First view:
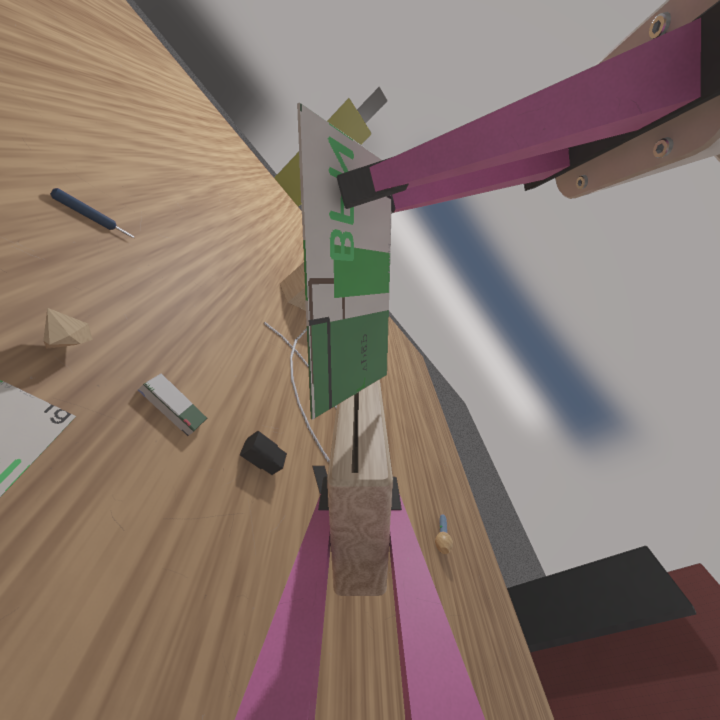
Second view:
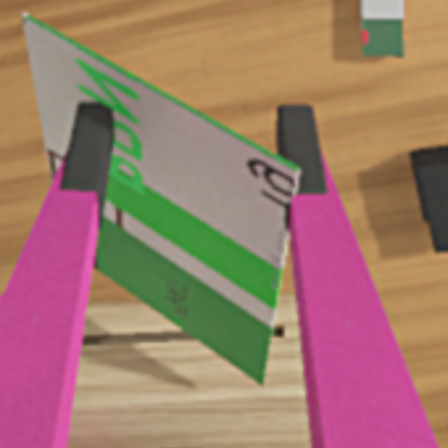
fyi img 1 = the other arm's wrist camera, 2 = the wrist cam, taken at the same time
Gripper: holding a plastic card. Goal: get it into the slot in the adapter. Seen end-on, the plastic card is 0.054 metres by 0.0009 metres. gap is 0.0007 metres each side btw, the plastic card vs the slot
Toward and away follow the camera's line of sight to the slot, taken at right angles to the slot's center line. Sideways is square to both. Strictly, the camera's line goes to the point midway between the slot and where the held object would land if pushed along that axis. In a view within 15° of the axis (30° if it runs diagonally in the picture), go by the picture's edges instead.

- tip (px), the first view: (355, 393)
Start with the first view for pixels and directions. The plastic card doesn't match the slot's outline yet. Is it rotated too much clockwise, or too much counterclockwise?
It's rotated too much clockwise.
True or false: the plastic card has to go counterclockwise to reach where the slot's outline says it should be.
True.
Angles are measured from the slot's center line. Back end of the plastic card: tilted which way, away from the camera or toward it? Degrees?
Away from the camera, 8°
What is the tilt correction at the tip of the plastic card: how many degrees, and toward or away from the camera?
8° away from the camera
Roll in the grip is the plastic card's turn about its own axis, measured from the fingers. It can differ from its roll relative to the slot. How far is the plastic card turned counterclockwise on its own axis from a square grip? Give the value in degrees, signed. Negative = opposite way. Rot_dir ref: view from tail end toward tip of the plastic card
-31
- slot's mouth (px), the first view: (355, 423)
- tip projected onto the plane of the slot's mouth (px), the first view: (356, 423)
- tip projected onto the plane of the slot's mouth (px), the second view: (167, 336)
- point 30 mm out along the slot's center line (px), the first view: (355, 356)
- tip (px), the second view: (158, 310)
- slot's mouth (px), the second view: (167, 336)
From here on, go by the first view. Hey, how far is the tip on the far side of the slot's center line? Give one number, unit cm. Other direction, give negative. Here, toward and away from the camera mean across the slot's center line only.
0.0
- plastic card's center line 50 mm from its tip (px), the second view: (153, 197)
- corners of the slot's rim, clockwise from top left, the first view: (354, 391), (358, 391), (358, 472), (351, 472)
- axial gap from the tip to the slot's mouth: 1.4 cm
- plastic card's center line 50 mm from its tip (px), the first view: (355, 260)
